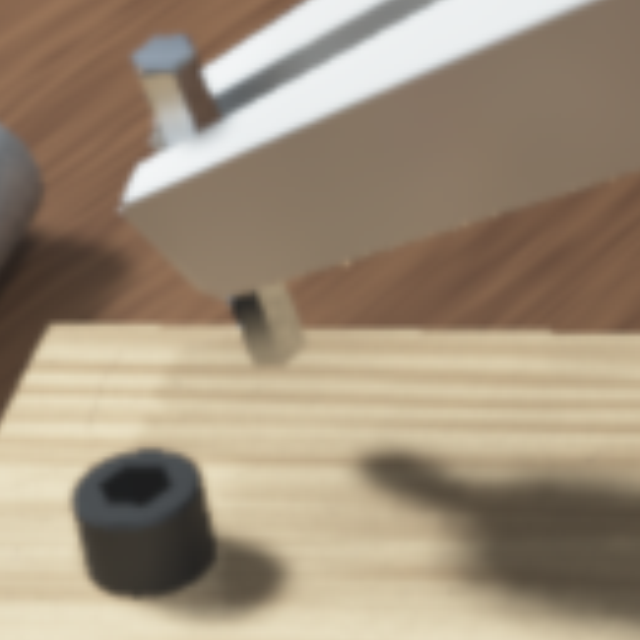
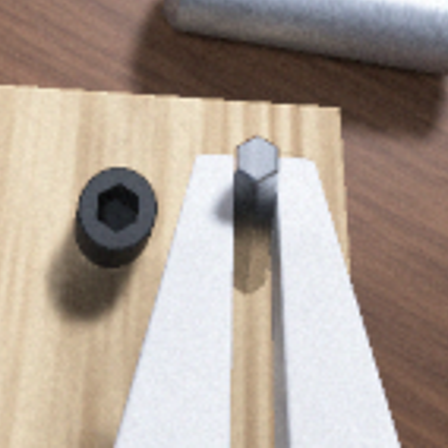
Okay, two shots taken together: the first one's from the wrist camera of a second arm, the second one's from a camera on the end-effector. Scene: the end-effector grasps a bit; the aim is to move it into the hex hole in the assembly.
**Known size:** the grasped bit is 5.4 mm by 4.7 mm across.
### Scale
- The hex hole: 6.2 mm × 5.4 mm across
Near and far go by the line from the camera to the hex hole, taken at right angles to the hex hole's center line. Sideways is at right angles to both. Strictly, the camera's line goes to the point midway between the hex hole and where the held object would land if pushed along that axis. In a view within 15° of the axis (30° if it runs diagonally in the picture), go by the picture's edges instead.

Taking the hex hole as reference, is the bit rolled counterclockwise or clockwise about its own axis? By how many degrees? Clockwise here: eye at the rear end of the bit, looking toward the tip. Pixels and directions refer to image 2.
Clockwise, 1 degree
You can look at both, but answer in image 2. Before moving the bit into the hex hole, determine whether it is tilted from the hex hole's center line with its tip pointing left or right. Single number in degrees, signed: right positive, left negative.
9
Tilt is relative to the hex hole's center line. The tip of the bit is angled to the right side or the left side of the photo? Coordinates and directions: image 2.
It is angled to the right side.
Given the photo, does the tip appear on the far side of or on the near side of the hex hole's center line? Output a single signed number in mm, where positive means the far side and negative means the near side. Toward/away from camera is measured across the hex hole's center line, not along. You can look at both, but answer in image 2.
-0.4
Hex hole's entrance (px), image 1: (136, 485)
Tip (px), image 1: (278, 349)
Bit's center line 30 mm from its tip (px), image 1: (170, 72)
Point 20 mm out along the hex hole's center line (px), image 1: (91, 279)
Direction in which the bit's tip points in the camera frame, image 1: [0.14, 0.72, 0.68]
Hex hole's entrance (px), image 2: (117, 207)
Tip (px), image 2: (246, 274)
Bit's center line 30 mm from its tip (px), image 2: (256, 166)
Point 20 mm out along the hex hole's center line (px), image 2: (133, 151)
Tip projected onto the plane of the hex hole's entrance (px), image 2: (244, 277)
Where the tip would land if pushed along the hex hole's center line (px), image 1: (280, 363)
